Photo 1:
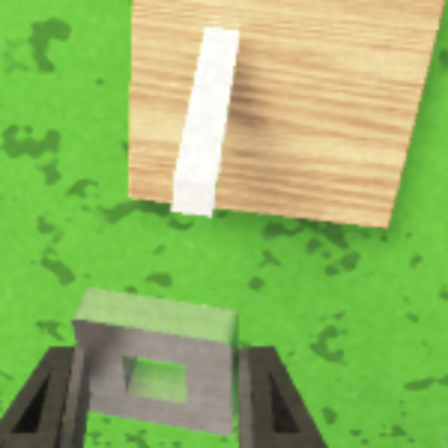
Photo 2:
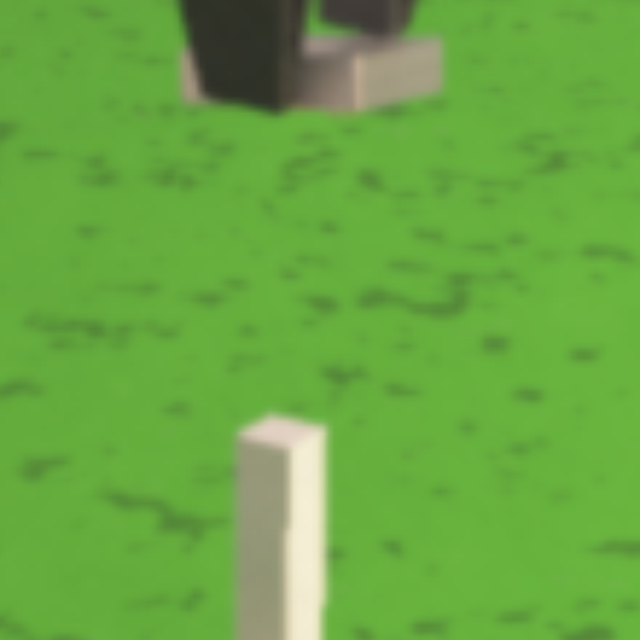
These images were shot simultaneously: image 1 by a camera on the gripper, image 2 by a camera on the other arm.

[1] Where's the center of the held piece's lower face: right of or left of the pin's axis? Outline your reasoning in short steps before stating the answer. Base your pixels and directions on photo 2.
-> Leading end at [314, 98], pin at [280, 431]
Gap along the axis ≈ 39.5 mm
Pushed straight on, it lands at [308, 439]
Its miss has a component of 28.2 px right
Scale that way ≈ 8.9 px/mm
Offset = 28.2 / 8.9 = 3.2 mm
Final answer: Right
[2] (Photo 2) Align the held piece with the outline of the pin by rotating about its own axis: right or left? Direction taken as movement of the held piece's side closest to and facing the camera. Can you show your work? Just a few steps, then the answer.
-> Across its leading end, its midline runs from [227, 94] to [403, 102]
Matched to the pin, that would run from [231, 93] to [399, 103]
So it's rolled about 4° right
Final answer: Left
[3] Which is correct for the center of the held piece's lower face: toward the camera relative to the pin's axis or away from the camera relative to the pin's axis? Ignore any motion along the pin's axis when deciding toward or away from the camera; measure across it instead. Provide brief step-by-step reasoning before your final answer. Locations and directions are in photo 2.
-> Photo 2: leading end at [314, 98], pin at [280, 431]
Photo 1: leading end at [165, 347], pin at [193, 198]
Let g be the gap along the axis, d the offset away from photo 2's camera, and s the offset to the right in photo 2
s ≈ 3.2 mm
In photo 2 it looks 36.0 mm out along the axis: 0.93 g + 0.37 d = 36.0
In photo 1 it looks -0.2 mm across the axis (right is positive): -0.8 d - 0.6 s = -0.2
Solving: g = 39.6 mm, d = -2.2 mm
Final answer: Toward
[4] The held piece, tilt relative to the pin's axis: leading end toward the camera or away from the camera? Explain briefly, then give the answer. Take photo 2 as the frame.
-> If it were straight, the held piece would be seen about 75° from end-on
It's seen about 83° from end-on
Its tail end leans 83 - 75 = 8° away from the camera, so its leading end points toward the camera
Final answer: Toward
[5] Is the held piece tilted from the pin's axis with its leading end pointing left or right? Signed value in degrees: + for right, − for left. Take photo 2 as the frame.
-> 1
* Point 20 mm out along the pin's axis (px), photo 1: [179, 274]
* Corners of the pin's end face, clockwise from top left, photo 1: [173, 179], [215, 184], [212, 216], [172, 211]
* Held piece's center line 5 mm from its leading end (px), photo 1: [156, 374]
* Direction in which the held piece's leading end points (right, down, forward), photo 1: [0.22, -0.72, 0.66]
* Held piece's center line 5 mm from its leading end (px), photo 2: [313, 52]
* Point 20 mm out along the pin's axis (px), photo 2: [282, 263]
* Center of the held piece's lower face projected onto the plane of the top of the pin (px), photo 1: [195, 180]
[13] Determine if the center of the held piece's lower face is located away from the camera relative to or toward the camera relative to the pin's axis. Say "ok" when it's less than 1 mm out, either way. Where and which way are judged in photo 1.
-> Toward
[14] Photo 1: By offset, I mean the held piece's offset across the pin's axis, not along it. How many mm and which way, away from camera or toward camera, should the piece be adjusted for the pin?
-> 3.8 mm away from the camera.
